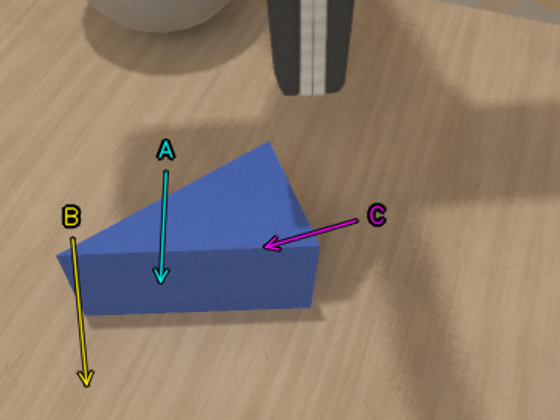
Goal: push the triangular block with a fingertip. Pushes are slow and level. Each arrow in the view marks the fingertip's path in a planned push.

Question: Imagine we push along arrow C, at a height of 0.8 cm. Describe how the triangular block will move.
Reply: It slides along with almost no turn.
